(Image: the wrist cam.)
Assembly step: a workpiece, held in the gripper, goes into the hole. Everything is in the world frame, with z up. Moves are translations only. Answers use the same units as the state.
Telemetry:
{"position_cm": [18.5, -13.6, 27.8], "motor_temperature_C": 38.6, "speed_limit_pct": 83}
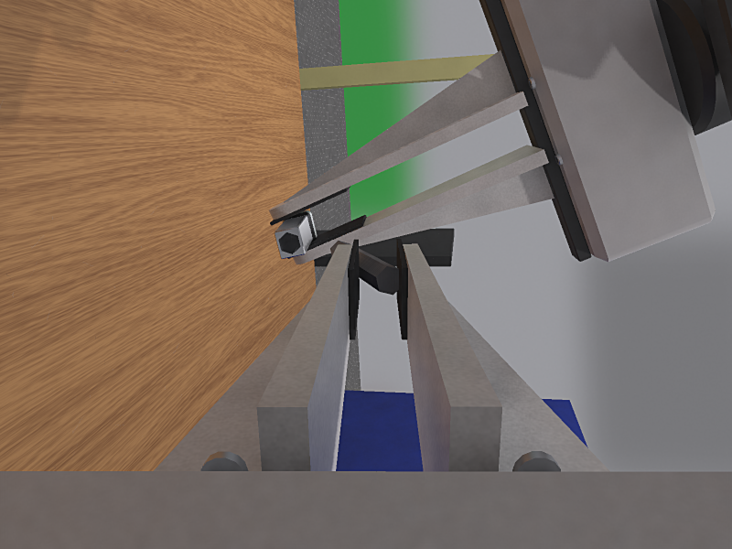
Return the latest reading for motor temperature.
38.6 C
